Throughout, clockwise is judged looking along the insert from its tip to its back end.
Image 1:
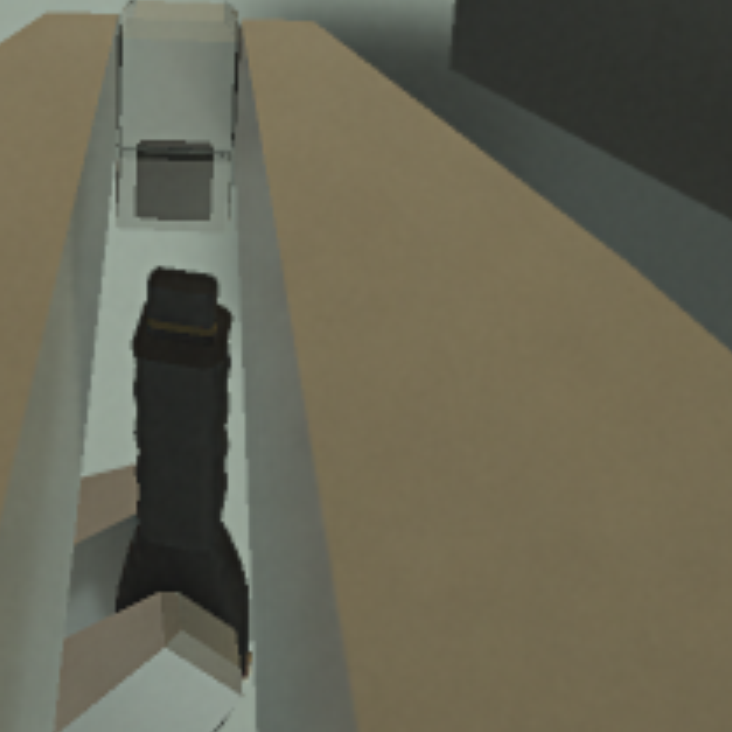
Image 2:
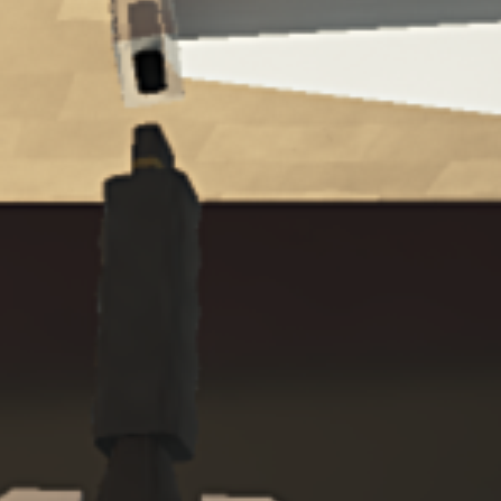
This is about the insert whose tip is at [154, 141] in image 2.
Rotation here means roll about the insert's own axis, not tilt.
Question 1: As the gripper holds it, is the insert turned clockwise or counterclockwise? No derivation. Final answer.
Clockwise
